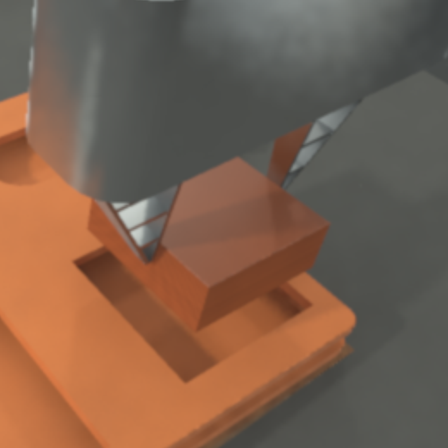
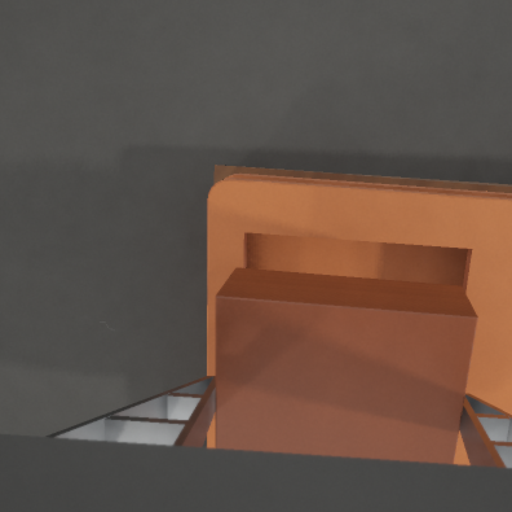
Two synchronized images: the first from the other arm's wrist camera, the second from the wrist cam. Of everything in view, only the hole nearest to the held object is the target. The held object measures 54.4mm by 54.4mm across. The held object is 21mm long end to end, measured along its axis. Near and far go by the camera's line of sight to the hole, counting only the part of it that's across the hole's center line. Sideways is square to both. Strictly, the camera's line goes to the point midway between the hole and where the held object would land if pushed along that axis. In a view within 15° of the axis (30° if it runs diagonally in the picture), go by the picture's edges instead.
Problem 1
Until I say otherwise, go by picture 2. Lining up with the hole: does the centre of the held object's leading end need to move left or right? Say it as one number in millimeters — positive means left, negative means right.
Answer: -3

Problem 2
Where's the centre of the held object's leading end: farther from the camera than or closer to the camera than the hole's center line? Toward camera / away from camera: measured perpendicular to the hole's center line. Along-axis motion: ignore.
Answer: farther

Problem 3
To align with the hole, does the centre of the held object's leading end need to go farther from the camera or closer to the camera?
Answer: closer

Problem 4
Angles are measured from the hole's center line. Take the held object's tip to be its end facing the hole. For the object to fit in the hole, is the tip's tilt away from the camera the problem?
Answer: No

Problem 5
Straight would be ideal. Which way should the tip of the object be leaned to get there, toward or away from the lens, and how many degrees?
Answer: Away from the lens, 2°
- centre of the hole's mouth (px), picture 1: (190, 282)
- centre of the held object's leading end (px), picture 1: (197, 248)
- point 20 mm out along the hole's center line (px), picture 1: (201, 244)
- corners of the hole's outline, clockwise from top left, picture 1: (71, 261), (193, 201), (313, 304), (185, 383)
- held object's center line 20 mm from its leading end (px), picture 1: (209, 205)
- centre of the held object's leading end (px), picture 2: (340, 377)
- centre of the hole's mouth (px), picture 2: (349, 346)
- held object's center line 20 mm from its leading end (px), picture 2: (336, 419)
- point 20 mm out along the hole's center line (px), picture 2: (350, 378)
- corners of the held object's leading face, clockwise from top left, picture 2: (236, 267), (461, 285), (432, 474), (234, 457)
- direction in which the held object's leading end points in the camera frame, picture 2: [0.04, -0.33, 0.94]
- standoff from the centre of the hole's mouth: 14 mm
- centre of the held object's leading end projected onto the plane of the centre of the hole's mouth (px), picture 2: (340, 355)
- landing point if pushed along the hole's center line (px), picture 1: (189, 274)
